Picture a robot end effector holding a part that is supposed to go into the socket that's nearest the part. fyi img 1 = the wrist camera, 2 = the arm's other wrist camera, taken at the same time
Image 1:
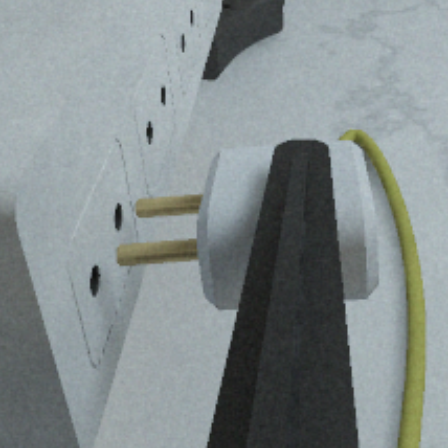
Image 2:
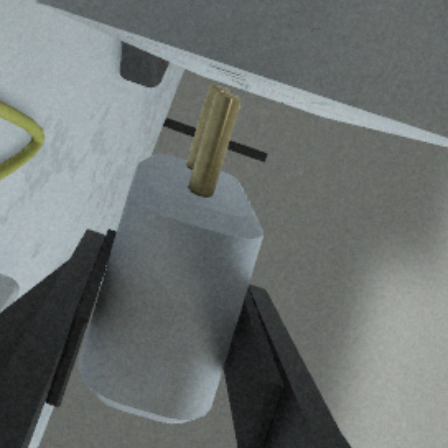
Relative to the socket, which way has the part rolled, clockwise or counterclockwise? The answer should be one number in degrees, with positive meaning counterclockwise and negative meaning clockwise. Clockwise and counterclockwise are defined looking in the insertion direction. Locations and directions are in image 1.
-10

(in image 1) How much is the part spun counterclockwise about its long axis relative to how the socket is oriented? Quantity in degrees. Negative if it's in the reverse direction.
-10

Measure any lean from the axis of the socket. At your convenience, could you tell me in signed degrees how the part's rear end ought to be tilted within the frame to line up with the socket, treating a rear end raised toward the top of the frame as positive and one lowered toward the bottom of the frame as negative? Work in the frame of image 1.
-3°

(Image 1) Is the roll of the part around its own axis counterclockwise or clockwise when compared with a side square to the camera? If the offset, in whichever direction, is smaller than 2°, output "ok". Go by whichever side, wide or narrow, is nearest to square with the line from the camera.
counterclockwise

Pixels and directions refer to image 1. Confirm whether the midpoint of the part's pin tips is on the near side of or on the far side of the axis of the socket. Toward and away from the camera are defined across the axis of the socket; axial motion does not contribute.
far side
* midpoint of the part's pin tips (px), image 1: (128, 230)
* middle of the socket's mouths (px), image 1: (107, 247)
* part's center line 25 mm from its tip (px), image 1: (246, 221)
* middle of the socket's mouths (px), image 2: (230, 74)
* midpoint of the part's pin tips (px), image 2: (224, 90)
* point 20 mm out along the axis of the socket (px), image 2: (192, 184)
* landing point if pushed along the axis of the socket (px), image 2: (229, 74)
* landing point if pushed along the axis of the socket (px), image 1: (114, 230)
